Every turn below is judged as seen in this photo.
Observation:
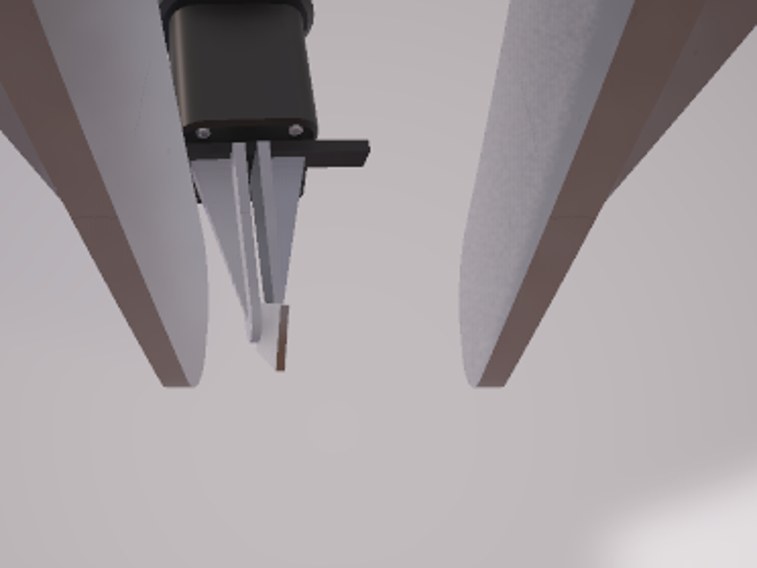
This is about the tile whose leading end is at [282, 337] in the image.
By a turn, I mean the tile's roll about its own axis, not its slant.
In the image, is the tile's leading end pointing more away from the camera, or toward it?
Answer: toward
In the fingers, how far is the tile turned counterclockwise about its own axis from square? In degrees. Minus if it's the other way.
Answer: -7
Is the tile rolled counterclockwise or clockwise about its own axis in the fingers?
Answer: clockwise
